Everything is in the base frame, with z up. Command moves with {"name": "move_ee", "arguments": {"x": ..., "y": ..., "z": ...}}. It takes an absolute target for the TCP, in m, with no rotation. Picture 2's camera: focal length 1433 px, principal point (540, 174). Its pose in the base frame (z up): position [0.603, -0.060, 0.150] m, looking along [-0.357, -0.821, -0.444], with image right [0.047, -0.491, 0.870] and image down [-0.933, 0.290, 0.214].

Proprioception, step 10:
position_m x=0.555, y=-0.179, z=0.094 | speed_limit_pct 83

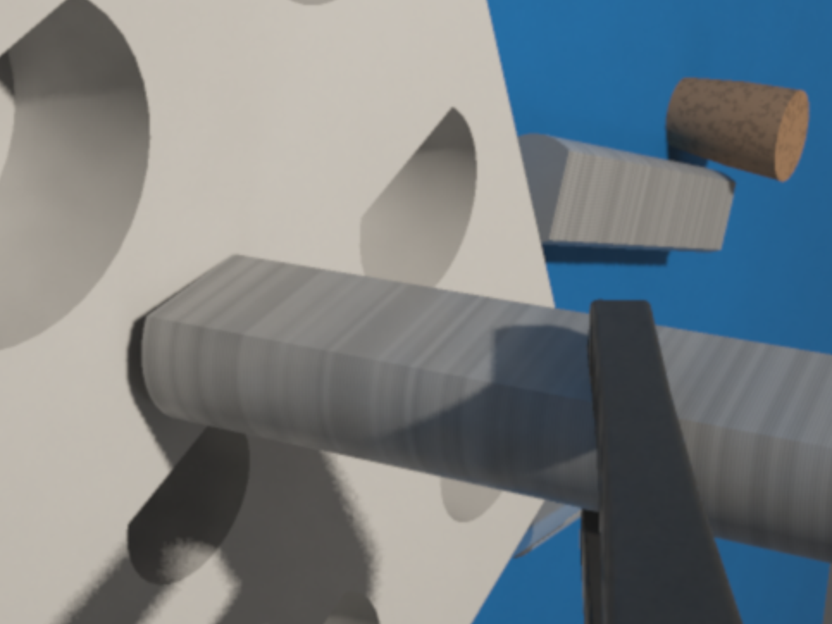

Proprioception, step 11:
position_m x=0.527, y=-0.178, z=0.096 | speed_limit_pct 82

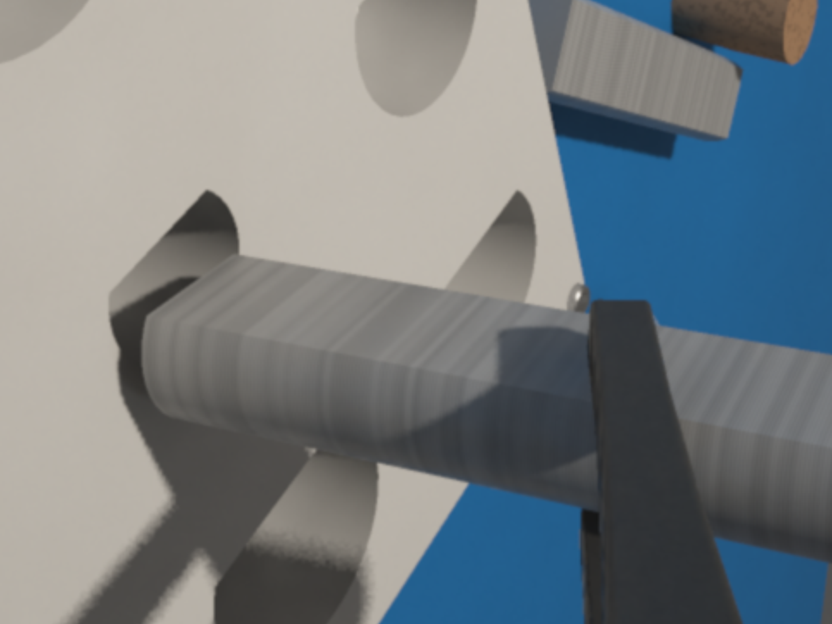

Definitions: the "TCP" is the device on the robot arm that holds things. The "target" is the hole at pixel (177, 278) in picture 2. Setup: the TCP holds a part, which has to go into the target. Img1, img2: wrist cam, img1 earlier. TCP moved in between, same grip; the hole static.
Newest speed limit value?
82%

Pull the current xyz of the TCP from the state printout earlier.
x=0.527, y=-0.178, z=0.096

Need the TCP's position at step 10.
x=0.555, y=-0.179, z=0.094

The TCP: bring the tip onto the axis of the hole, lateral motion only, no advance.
{"name": "move_ee", "arguments": {"x": 0.532, "y": -0.178, "z": 0.096}}
